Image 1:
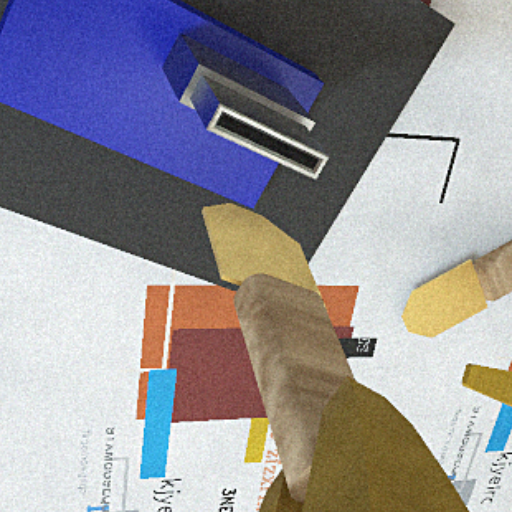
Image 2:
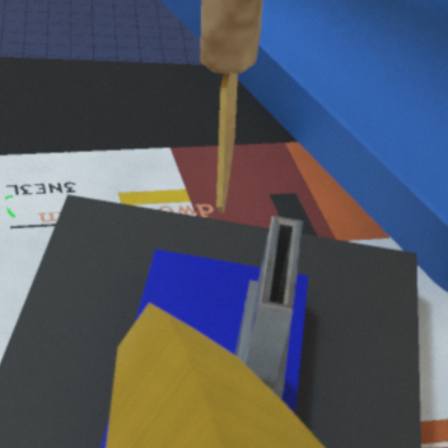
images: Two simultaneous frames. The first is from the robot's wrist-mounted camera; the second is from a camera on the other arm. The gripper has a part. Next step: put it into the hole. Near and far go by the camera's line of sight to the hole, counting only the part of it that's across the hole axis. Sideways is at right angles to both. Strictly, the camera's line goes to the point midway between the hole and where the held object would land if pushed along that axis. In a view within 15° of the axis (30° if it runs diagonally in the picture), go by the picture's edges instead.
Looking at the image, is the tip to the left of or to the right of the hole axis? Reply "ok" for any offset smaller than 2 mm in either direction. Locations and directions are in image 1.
Left
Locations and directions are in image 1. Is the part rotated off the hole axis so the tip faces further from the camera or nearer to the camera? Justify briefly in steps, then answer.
Tip at (245, 210)
50 mm back along its center line: (292, 340)
If it were straight, that would be at (304, 320)
The difference has a component of 12.3 px further from the camera
At about 3.89 px/mm, that's 12.3 / 3.89 = 3.2 mm
Its tail end leans asin(3.2 / 50) = 4° that way, so its tip points nearer to the camera
Answer: Nearer
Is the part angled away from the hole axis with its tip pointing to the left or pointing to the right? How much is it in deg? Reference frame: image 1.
Right, 5 deg
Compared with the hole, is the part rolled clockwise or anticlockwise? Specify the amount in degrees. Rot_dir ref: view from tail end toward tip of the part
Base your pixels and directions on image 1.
Anticlockwise, 1 deg
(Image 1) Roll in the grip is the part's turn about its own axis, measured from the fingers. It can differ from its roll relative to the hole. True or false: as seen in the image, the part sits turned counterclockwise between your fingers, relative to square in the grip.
True
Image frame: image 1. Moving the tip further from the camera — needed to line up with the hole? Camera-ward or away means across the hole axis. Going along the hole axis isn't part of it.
No
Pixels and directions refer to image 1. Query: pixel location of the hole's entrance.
(270, 144)
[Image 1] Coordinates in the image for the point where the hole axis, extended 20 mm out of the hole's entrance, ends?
(292, 177)
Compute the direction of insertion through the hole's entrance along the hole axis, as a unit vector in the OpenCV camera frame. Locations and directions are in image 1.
[-0.31, -0.56, 0.77]
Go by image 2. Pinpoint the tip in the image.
(224, 201)
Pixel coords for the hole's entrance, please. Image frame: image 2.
(282, 259)
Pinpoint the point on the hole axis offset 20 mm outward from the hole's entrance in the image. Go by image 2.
(299, 184)
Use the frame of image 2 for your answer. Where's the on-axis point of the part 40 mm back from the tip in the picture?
(231, 28)
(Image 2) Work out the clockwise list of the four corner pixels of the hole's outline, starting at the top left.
(280, 221), (293, 223), (284, 302), (269, 299)
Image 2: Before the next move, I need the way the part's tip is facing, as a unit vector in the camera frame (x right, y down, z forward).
[0.06, 0.74, 0.67]
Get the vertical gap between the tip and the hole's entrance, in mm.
11.3 mm
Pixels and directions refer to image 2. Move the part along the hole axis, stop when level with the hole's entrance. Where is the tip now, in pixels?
(217, 242)
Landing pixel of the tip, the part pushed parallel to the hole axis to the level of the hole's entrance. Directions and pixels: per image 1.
(235, 190)
